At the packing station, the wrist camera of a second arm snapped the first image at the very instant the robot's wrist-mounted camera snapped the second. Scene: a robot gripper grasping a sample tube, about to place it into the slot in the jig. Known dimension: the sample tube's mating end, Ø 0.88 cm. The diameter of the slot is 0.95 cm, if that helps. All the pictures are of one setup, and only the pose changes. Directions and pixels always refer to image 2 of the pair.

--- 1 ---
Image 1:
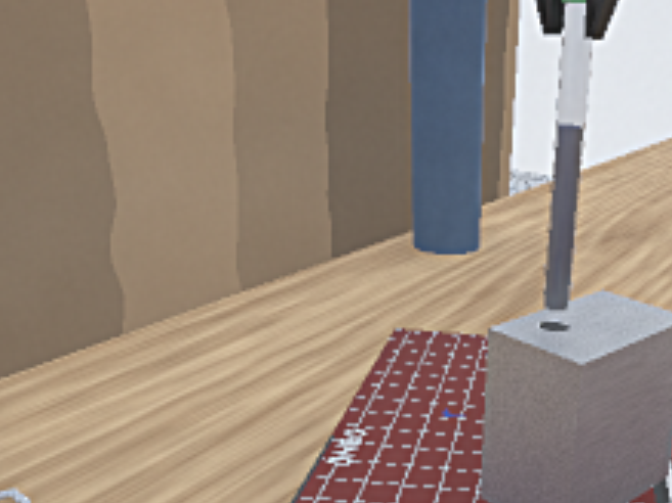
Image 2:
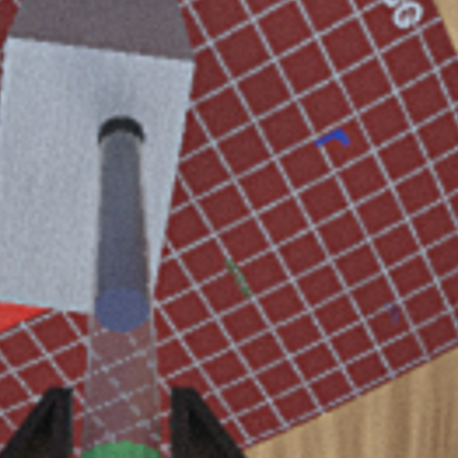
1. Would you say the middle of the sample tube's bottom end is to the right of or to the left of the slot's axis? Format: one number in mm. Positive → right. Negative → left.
0.0

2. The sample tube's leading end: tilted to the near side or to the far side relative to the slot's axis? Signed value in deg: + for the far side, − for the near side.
0
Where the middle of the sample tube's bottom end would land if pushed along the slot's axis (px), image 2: (121, 139)
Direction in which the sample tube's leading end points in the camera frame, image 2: [0.02, -0.27, 0.96]

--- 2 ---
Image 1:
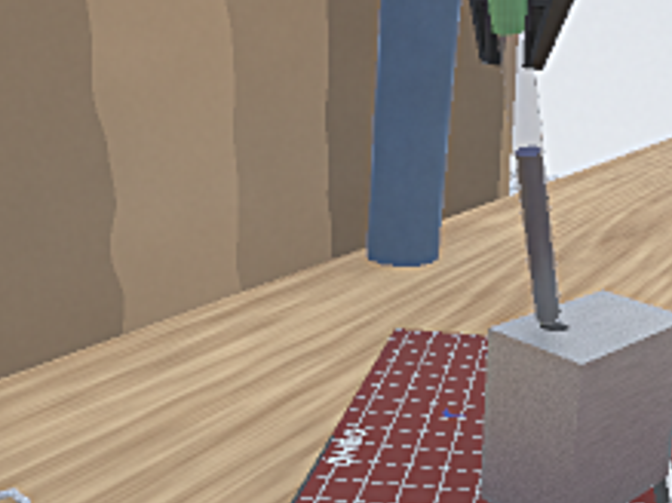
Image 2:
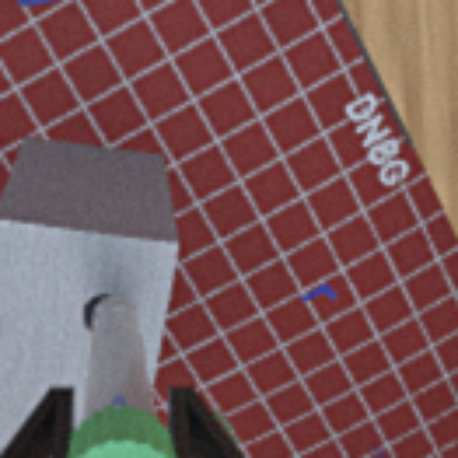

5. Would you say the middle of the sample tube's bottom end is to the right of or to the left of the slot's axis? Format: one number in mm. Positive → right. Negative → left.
1.7

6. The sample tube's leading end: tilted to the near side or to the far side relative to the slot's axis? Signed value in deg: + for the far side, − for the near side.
17
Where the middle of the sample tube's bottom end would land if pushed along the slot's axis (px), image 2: (115, 309)
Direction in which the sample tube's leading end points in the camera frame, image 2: [0.01, 0.14, 0.99]

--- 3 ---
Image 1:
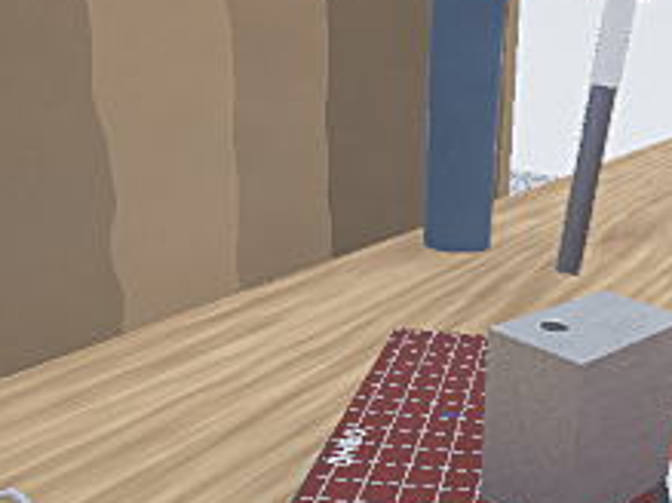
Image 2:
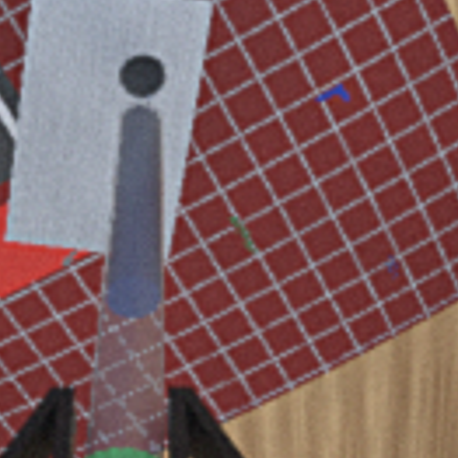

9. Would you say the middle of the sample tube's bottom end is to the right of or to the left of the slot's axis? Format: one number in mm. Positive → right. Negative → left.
-1.9

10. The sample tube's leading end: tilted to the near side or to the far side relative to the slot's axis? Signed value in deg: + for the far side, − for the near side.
-5
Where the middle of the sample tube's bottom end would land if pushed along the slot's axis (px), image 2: (136, 90)
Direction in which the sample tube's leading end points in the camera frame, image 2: [0.06, -0.35, 0.94]

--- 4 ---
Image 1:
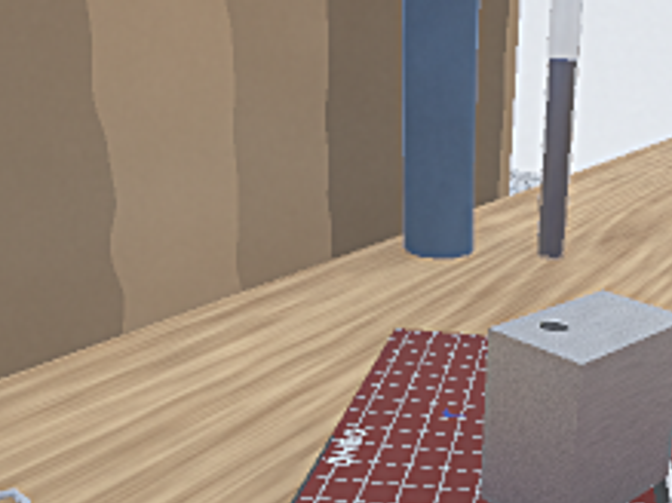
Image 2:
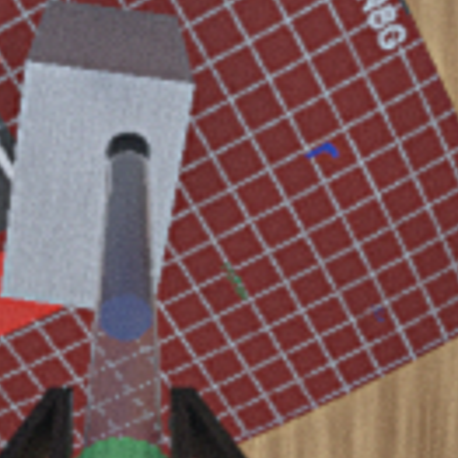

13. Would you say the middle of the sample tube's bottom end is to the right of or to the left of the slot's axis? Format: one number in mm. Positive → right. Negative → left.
-0.1

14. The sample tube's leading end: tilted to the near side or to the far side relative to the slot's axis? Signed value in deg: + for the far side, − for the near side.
2
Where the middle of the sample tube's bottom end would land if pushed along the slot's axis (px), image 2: (127, 125)
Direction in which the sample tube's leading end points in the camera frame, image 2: [0.04, -0.22, 0.97]

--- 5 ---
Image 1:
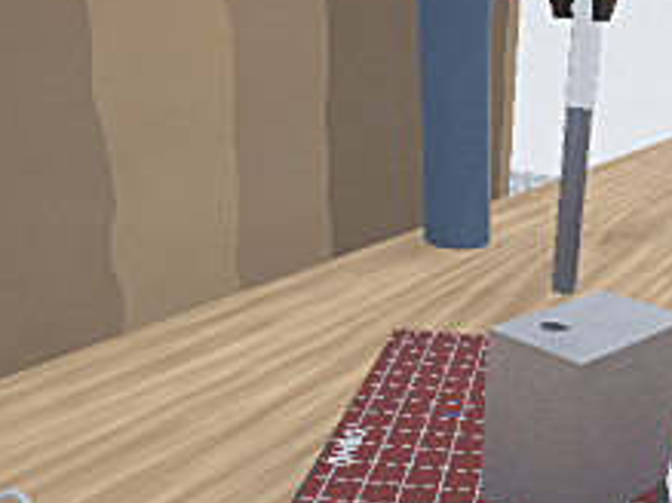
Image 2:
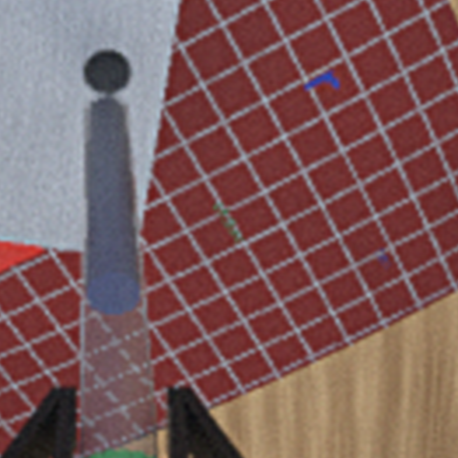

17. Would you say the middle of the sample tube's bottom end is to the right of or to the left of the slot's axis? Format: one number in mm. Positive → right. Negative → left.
0.1

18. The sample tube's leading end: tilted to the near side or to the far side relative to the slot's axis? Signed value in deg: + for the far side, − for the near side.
-3
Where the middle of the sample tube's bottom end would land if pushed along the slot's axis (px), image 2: (107, 90)
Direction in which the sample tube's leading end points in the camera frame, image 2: [-0.01, -0.37, 0.93]

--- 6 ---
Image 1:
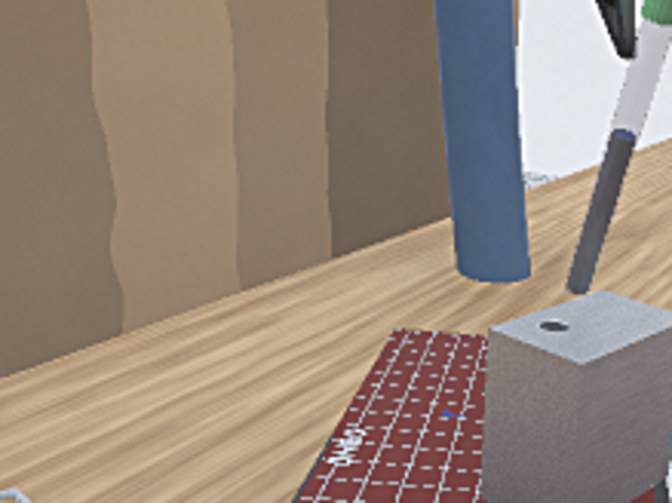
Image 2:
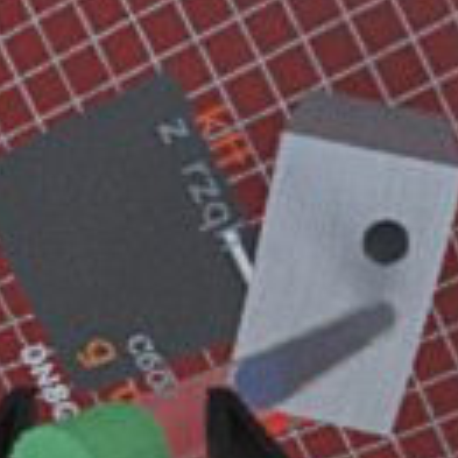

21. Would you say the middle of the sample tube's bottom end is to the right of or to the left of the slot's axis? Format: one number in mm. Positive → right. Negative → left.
-0.8

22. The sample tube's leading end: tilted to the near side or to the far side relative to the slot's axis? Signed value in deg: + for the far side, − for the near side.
12
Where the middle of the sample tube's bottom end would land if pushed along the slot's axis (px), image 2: (380, 302)
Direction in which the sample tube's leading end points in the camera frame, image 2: [0.57, 0.12, 0.82]
